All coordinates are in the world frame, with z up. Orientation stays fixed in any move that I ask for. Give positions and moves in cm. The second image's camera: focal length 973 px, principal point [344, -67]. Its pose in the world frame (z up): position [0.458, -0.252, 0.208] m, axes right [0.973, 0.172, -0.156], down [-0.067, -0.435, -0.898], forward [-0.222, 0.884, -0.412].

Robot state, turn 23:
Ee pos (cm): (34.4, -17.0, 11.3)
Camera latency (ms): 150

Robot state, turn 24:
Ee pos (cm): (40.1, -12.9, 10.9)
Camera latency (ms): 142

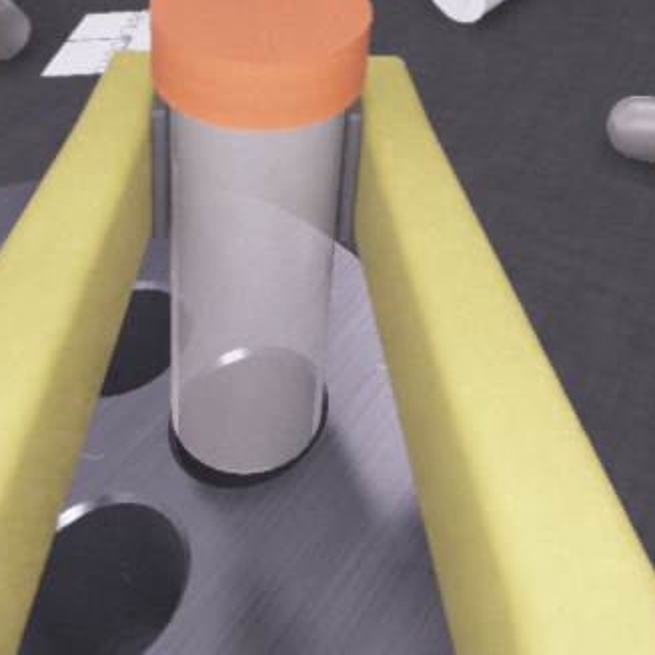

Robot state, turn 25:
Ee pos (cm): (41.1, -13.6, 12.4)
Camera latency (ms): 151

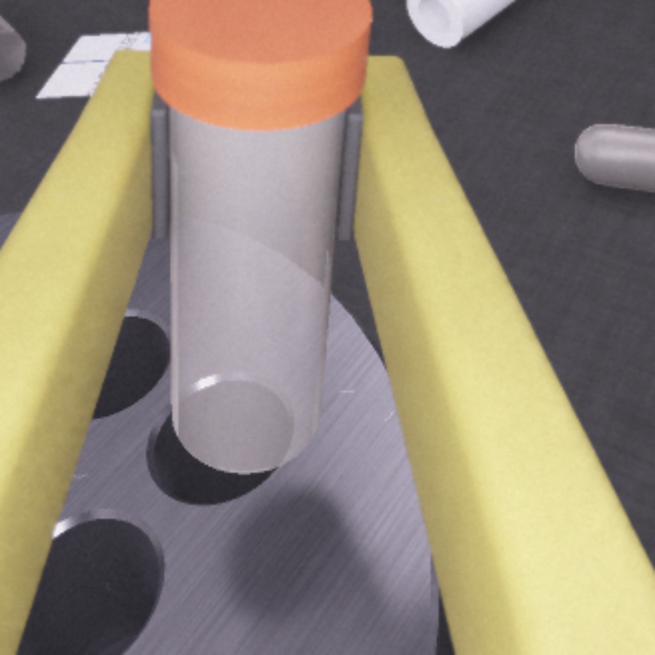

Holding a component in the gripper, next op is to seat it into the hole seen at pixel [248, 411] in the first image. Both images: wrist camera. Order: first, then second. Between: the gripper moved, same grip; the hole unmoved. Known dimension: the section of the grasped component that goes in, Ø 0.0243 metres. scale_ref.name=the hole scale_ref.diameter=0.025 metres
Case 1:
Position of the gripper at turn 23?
(34.4, -17.0, 11.3)
